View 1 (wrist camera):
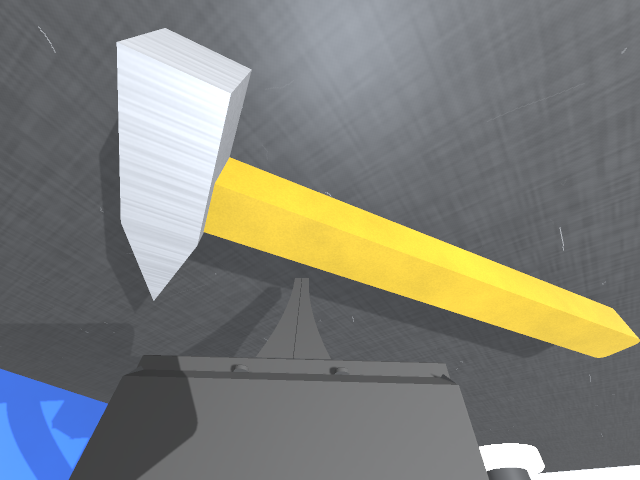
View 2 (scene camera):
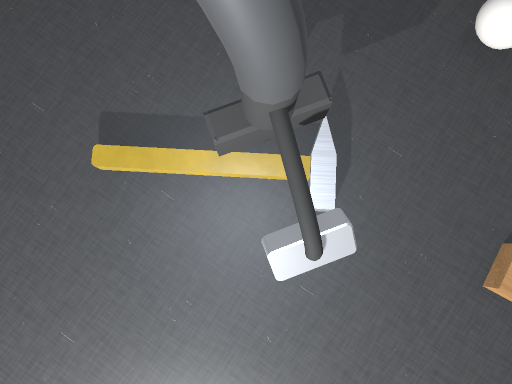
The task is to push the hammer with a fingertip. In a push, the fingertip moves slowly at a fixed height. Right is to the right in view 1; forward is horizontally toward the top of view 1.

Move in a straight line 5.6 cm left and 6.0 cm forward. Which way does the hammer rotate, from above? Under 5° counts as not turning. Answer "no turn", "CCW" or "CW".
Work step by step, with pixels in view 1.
The push goes from (302, 283) to (135, 171).
In view 1, it goes mostly left.
The center of mass is at (225, 195).
The push's line passes below the center of mass.
Pushing left, below the center of mass, turns it clockwise.
Answer: CW

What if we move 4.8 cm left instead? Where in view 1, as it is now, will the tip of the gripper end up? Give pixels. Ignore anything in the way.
(203, 281)

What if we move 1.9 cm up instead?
(299, 316)
